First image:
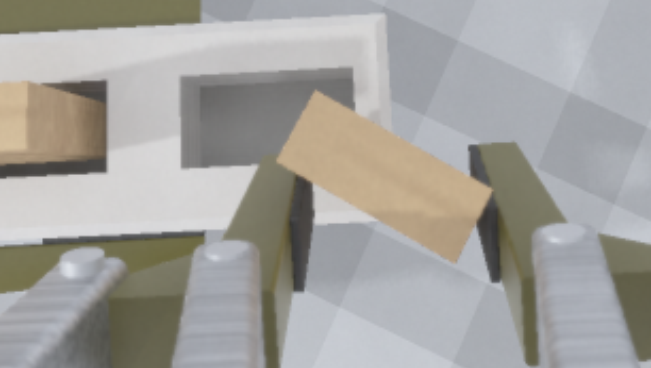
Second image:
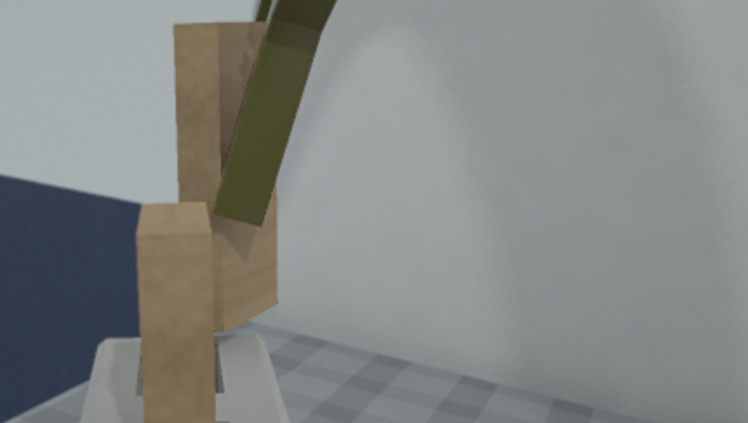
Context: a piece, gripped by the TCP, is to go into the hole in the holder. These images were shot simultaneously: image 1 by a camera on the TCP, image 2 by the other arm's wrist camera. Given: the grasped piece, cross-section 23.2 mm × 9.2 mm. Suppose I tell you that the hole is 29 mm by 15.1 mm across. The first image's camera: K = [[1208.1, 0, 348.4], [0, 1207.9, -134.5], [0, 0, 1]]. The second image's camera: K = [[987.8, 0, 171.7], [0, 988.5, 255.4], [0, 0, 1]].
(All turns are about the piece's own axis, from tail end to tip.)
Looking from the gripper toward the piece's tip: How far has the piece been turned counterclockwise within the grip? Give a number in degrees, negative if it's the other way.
-32
